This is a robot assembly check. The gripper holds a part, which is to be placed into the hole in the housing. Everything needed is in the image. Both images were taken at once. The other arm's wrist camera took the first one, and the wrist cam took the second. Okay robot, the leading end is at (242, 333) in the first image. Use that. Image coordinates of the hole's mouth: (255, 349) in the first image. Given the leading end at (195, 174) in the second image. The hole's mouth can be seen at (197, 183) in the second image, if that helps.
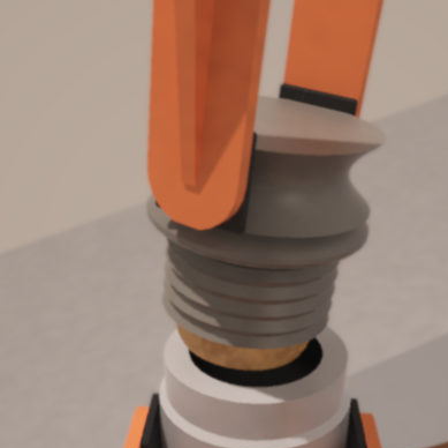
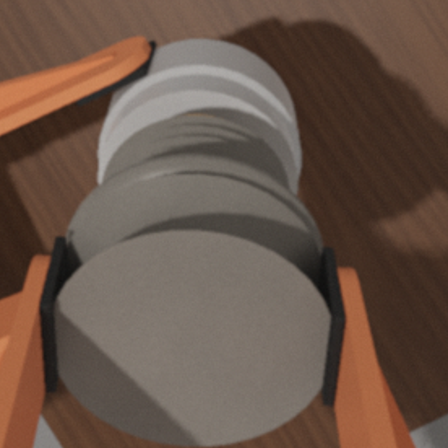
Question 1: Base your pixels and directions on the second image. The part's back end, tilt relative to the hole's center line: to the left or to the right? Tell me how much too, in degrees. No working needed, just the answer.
right, 1 degree
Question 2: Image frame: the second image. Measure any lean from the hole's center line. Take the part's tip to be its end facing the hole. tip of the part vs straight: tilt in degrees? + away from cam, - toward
-6°
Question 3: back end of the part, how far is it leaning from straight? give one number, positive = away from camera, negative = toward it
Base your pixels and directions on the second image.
+6°
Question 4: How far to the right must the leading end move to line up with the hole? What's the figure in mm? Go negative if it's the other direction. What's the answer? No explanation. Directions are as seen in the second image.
+0.5
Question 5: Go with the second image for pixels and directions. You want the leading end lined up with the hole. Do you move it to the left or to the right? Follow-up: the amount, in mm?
right, 0.5 mm
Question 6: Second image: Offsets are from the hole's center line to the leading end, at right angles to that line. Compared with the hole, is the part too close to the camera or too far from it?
Too close
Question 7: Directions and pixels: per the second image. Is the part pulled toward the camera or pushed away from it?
pulled
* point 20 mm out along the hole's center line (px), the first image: (257, 273)
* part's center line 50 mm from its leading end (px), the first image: (269, 129)
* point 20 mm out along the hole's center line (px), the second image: (193, 229)
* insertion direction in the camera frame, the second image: [0.08, -0.37, 0.92]
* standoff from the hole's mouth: 3.3 mm
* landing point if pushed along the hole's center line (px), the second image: (196, 168)
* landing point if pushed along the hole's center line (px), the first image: (241, 345)
